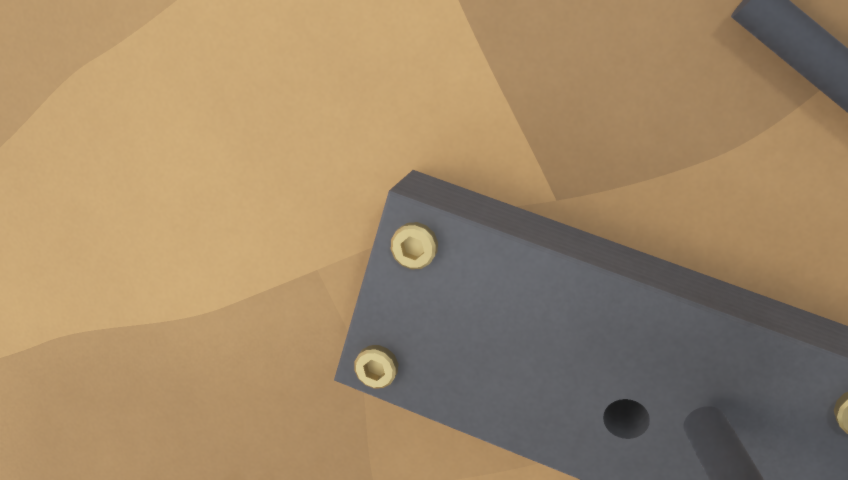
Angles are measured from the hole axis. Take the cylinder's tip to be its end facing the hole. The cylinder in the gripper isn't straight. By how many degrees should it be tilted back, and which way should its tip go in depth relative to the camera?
8°, tip away from the camera
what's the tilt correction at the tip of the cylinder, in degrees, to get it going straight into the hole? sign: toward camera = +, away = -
-8°
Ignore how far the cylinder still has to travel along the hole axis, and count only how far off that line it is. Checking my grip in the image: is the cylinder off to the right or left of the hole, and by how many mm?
Right, 9 mm
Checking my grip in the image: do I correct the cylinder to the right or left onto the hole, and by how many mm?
Left, 9 mm
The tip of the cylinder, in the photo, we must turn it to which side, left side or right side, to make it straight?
right
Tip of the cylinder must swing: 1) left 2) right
2
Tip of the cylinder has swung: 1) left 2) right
1
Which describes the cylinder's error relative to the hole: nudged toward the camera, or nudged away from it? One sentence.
It's nudged toward the camera.
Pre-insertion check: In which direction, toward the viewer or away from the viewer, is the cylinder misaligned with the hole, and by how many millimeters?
Toward the viewer, 1 mm
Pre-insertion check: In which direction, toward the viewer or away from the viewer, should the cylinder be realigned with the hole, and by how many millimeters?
Away from the viewer, 1 mm
